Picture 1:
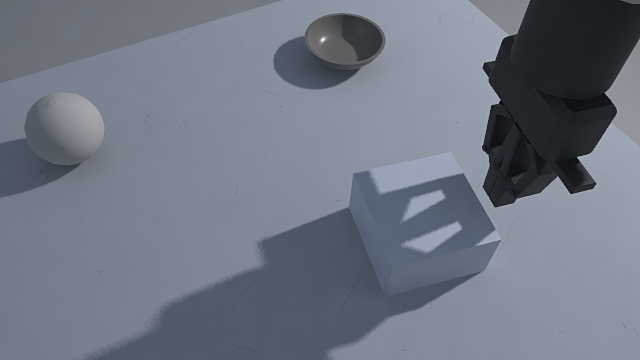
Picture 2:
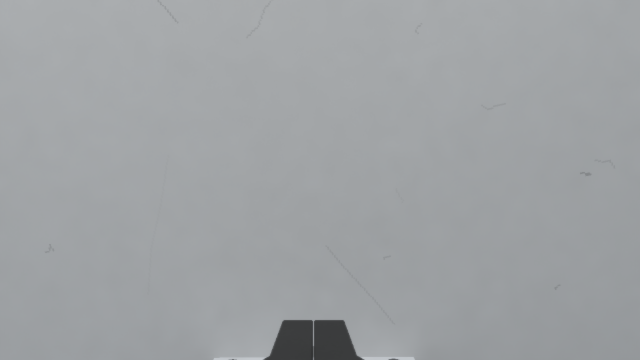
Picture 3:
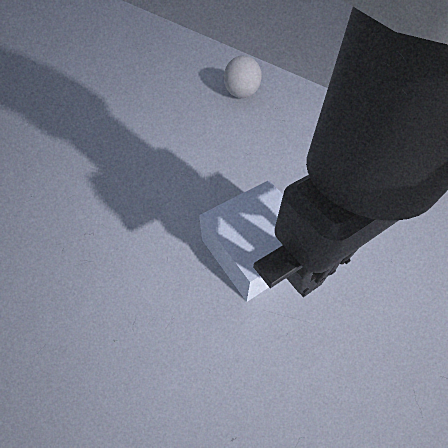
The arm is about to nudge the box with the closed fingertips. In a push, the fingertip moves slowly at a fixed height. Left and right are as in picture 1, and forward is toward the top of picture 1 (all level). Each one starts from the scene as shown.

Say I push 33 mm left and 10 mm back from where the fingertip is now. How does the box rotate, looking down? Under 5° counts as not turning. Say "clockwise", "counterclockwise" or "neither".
neither

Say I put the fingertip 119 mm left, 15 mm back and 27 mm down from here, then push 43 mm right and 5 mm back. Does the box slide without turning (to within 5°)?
Yes

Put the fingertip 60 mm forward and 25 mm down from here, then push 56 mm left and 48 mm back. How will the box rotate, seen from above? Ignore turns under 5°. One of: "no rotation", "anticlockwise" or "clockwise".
anticlockwise
